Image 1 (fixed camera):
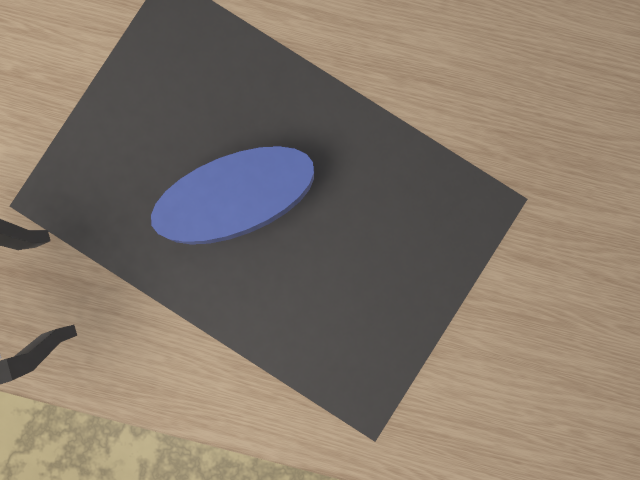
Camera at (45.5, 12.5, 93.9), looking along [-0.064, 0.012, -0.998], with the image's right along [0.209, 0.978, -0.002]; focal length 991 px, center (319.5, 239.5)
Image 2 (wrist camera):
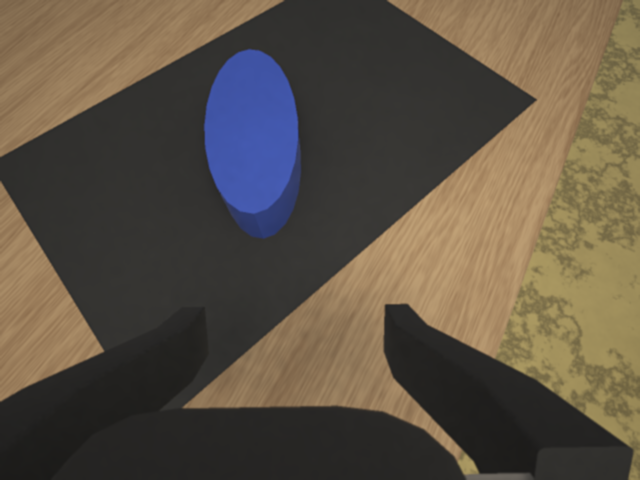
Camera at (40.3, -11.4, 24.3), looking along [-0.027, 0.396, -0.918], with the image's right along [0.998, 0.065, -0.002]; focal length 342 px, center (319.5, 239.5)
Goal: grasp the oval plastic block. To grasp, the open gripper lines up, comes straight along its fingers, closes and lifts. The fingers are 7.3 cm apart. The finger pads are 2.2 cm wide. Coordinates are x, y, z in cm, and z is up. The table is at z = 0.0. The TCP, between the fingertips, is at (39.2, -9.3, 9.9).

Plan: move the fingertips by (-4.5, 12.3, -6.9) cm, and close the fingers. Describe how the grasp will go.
It's held firmly, and lifts cleanly.
